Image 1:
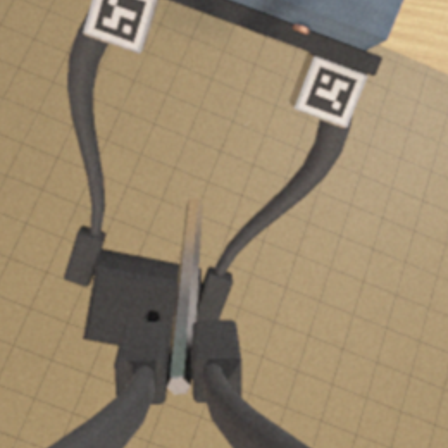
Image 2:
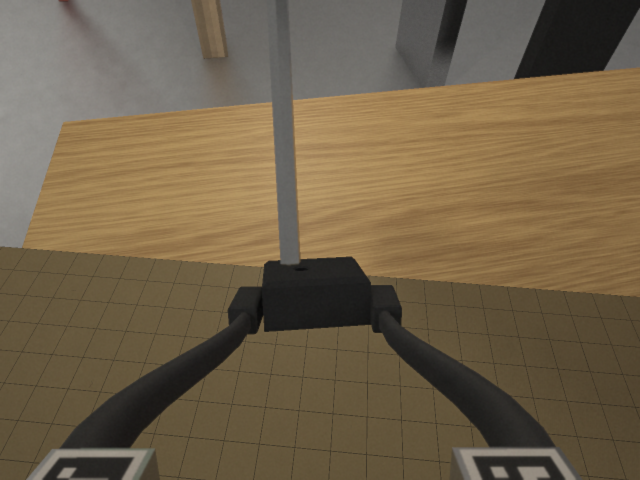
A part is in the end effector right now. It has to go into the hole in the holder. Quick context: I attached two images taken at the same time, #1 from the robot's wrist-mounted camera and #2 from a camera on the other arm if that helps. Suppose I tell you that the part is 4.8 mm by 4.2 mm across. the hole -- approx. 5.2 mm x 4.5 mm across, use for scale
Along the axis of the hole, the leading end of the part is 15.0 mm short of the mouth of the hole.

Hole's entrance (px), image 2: [301, 268]
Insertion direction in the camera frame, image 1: [-0.02, -0.37, 0.93]
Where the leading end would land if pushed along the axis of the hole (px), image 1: [195, 188]
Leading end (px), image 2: [290, 263]
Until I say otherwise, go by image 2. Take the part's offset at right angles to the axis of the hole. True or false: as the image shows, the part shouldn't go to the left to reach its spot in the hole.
True
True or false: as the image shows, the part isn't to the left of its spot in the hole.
False
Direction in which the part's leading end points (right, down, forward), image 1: [0.00, -0.47, 0.88]
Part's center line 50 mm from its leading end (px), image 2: [278, 29]
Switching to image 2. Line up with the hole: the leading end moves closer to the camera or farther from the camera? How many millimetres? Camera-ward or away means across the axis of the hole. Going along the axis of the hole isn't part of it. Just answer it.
Farther, 45.8 mm
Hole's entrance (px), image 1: [152, 317]
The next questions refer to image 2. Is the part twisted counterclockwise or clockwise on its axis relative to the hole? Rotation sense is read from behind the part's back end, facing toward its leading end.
Counterclockwise
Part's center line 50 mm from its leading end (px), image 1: [186, 301]
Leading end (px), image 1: [194, 204]
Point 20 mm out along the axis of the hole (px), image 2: [299, 210]
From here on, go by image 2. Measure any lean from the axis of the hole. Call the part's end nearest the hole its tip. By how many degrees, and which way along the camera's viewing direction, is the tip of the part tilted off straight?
7° toward the camera
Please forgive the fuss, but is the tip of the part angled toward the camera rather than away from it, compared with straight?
Yes
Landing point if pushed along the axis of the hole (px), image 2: [293, 326]
